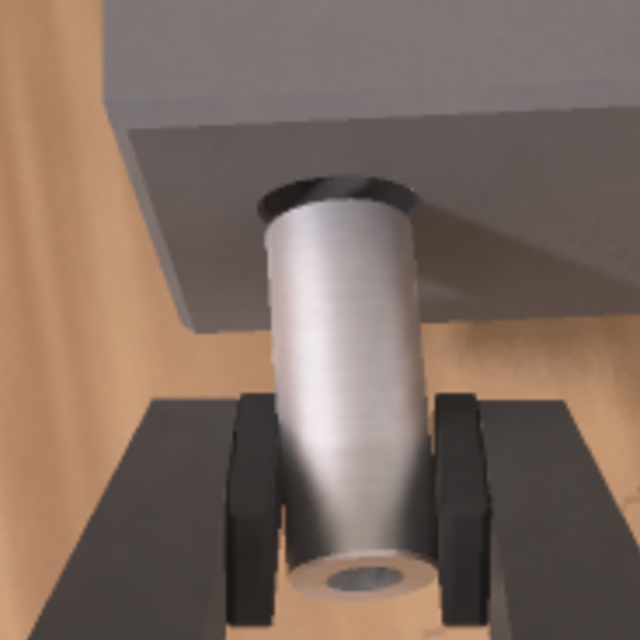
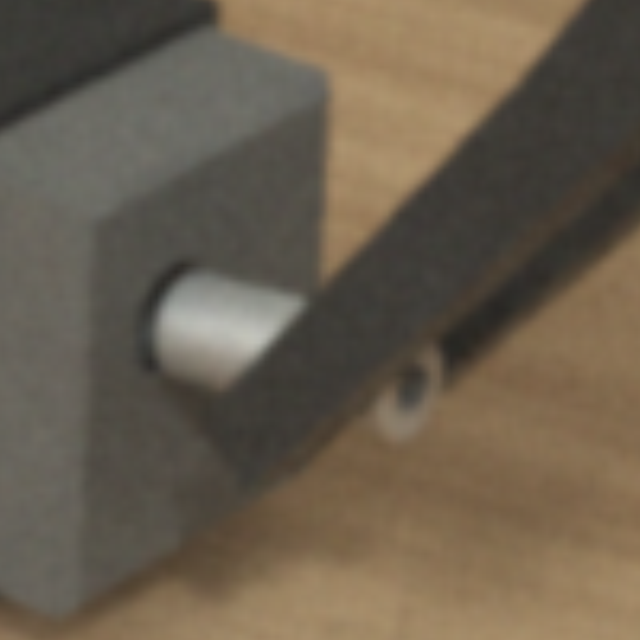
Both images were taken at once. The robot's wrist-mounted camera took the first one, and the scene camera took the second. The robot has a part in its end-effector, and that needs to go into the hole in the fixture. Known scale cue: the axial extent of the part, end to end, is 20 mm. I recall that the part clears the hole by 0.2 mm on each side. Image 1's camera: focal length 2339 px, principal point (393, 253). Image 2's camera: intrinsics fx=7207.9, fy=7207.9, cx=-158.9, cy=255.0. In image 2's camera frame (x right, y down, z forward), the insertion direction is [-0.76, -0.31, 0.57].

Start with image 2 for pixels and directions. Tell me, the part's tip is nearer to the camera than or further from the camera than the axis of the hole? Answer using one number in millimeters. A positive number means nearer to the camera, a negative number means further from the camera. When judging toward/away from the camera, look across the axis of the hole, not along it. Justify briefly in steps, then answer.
Image 2: tip at (187, 324), hole at (173, 318)
Image 1: tip at (339, 232), hole at (340, 208)
Let g be the gap along the axis, d the offset away from image 2's camera, and s the offset downward in image 2
s ≈ 0.0 mm
In image 2 it looks 1.2 mm out along the axis: 0.85 g + 0.53 d = 1.2
In image 1 it looks -0.1 mm across the axis (right is positive): 0.86 d - 0.51 s = -0.1
Solving: g = 1.5 mm, d = -0.1 mm
=> 0.1
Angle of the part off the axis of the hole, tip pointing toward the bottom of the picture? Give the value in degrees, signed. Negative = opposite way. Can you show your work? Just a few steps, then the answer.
Tip at (187, 324)
10 mm back along its center line: (299, 356)
If it were straight, that would be at (295, 367)
The difference has a component of 11.9 px toward the top of the picture
At about 13.63 px/mm, that's 11.9 / 13.63 = 0.9 mm
Its tail end leans asin(0.9 / 10) = 5° that way, so its tip points toward the bottom of the picture
=> 5
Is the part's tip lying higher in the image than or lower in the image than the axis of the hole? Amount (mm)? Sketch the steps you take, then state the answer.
Tip at (187, 324), hole at (173, 318)
Gap along the axis ≈ 1.4 mm
Pushed straight in, it lands at (172, 318)
Its miss has a component of 0.5 px toward the bottom of the picture
Scale that way ≈ 13.46 px/mm
Offset = 0.5 / 13.46 = 0.0 mm
=> 0.0 mm
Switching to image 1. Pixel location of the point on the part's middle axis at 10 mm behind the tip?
(351, 400)
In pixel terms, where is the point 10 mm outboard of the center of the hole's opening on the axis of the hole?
(345, 379)
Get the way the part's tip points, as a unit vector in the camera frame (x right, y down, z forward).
[-0.08, -0.90, 0.43]
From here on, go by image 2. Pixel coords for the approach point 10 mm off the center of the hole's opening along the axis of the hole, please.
(280, 361)
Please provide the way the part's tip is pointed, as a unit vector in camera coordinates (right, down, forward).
[-0.79, -0.22, 0.57]
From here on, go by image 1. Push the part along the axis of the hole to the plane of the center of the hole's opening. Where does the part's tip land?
(338, 208)
